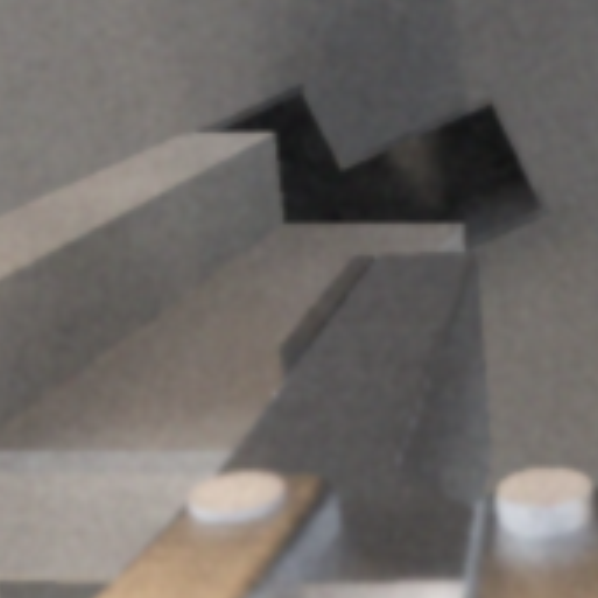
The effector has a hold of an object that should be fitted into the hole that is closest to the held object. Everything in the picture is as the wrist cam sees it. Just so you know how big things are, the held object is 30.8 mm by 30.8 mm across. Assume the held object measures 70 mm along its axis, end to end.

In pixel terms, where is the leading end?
(335, 264)

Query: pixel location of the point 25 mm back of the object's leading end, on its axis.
(261, 329)

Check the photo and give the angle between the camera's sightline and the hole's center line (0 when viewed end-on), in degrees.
18

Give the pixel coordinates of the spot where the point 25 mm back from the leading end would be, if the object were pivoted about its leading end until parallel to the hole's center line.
(272, 329)

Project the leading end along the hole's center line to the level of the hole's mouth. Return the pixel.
(362, 236)

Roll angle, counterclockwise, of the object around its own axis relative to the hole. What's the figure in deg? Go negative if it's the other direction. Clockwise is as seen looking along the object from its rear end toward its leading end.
-23

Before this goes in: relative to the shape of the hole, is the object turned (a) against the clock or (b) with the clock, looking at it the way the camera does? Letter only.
b

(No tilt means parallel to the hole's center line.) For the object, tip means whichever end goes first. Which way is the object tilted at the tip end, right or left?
Right

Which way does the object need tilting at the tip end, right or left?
Left

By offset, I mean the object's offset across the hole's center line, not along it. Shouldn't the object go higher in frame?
Yes

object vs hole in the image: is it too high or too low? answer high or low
low

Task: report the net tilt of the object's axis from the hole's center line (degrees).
2
